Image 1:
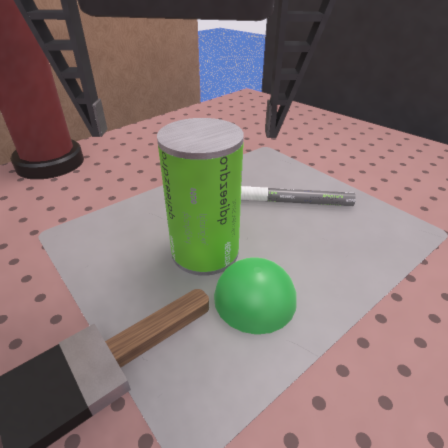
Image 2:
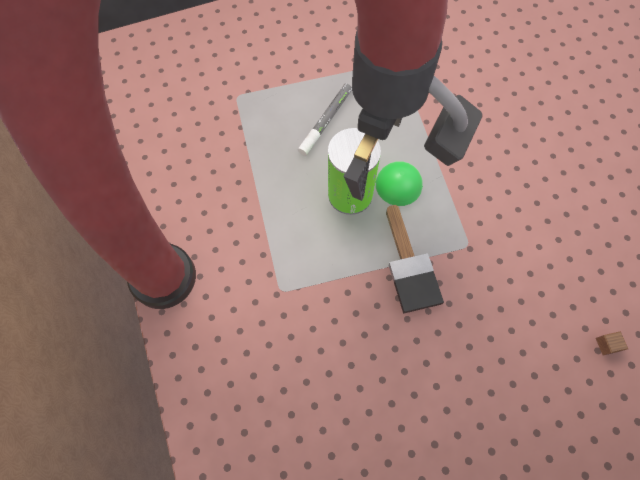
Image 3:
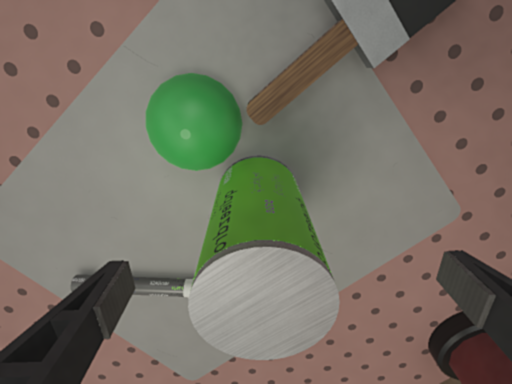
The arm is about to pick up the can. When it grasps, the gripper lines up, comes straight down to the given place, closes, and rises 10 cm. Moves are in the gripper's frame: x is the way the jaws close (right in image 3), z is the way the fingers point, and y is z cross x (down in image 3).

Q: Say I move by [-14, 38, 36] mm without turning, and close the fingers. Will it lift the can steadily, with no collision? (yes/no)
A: yes

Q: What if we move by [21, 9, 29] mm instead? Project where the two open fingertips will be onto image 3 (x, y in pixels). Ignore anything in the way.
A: [206, 246] and [441, 239]
